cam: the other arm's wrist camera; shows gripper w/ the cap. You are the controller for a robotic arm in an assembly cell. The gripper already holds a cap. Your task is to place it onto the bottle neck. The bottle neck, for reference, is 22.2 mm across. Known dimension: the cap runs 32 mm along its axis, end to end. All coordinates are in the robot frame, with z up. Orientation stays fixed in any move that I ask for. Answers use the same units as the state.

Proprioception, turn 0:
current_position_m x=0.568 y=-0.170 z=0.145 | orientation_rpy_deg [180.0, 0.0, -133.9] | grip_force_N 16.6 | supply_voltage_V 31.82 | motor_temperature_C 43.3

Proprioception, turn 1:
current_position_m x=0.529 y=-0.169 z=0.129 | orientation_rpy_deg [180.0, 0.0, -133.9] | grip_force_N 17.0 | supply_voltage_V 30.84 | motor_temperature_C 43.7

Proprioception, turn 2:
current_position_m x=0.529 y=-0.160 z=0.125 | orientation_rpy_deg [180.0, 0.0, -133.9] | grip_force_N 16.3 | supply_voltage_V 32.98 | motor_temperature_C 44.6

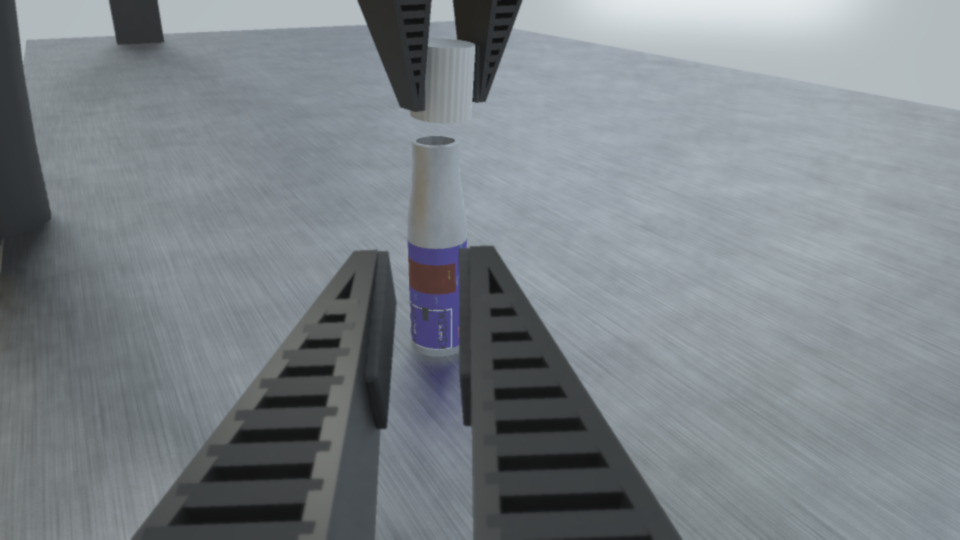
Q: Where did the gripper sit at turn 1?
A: x=0.529 y=-0.169 z=0.129
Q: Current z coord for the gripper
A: 0.125
